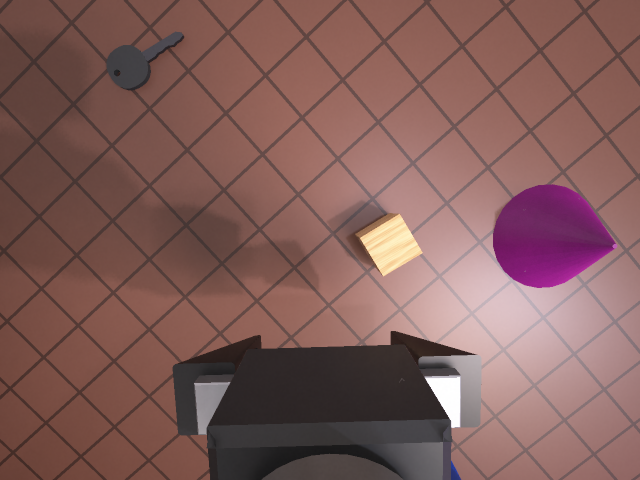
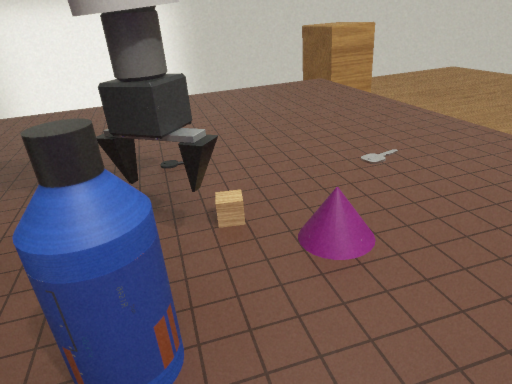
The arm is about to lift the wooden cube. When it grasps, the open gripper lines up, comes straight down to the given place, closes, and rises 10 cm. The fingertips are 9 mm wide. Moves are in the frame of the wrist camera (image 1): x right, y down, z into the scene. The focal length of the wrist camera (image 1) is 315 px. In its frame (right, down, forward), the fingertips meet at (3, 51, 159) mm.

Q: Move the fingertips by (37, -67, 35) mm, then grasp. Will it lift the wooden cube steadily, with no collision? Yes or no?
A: No

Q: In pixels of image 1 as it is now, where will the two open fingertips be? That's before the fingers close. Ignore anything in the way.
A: (332, 215) and (438, 211)

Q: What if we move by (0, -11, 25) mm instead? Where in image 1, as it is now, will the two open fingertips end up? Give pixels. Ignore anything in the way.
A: (269, 311) and (380, 307)

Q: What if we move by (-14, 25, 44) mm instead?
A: (252, 359) and (353, 356)

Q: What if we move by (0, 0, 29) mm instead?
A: (270, 327) and (379, 324)

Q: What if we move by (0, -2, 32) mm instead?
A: (271, 322) and (378, 319)

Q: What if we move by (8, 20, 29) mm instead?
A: (283, 362) and (393, 358)

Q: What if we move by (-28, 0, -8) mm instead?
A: (199, 348) and (334, 344)

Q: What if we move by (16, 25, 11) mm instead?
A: (293, 384) and (414, 380)
